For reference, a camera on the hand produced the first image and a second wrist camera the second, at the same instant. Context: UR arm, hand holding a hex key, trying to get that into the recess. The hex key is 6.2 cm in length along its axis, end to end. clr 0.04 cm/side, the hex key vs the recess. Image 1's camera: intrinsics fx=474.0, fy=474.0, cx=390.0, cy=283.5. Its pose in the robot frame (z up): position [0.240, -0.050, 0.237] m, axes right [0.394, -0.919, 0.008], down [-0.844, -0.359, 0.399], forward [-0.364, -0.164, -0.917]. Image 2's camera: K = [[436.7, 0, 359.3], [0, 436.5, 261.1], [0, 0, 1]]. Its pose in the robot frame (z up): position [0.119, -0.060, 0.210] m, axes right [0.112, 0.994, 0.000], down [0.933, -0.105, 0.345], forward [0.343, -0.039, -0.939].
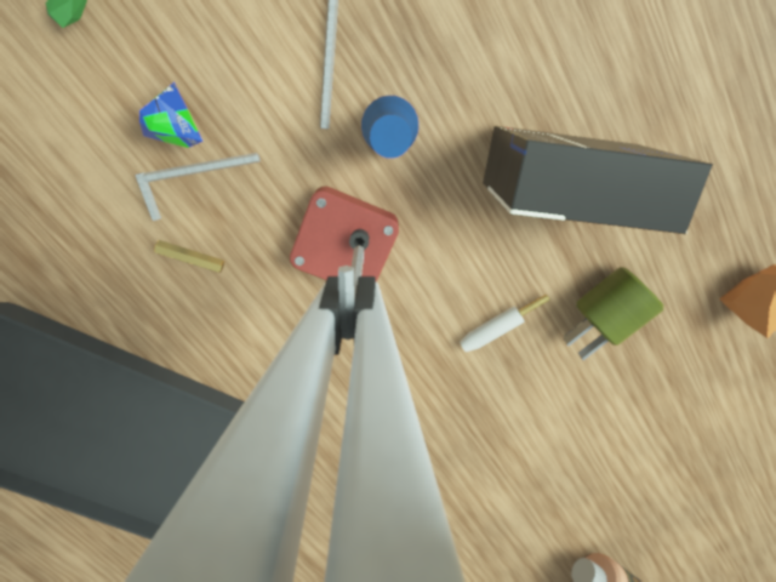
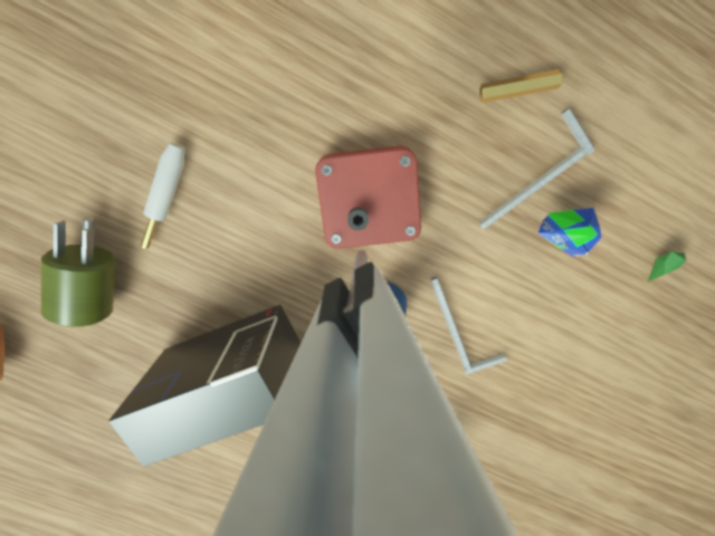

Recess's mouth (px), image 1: [359, 242]
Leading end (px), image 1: [359, 250]
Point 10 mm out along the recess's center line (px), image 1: [358, 249]
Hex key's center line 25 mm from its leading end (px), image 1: [355, 278]
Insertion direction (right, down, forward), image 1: [-0.01, -0.40, 0.92]
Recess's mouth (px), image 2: [358, 220]
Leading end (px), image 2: [361, 255]
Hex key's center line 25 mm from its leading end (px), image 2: [359, 274]
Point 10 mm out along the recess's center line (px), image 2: [357, 226]
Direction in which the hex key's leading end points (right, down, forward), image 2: [0.03, -0.27, 0.96]
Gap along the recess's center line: 29 mm
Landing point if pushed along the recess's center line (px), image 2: [361, 233]
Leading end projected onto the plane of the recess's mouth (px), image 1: [362, 229]
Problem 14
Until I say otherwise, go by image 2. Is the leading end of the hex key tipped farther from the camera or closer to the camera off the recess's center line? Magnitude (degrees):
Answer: 4° farther
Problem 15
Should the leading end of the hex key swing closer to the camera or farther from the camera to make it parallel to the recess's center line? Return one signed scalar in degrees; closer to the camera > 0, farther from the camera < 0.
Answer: 4
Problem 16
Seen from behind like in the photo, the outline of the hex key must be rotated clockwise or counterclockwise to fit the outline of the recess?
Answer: clockwise
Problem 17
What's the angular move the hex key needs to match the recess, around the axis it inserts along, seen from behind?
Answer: 23 degrees clockwise
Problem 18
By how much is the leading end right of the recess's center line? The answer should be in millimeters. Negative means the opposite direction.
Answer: 2
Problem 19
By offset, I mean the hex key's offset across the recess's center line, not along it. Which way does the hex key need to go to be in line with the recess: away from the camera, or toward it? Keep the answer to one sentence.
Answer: It needs to go toward the camera.
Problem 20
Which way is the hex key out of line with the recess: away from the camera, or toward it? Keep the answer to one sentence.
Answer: It is out of line away from the camera.
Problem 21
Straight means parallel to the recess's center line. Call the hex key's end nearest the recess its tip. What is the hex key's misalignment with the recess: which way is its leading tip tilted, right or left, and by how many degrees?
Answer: Right, 2 degrees
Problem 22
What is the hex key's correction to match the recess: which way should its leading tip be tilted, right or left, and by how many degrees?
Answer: Left, 2 degrees
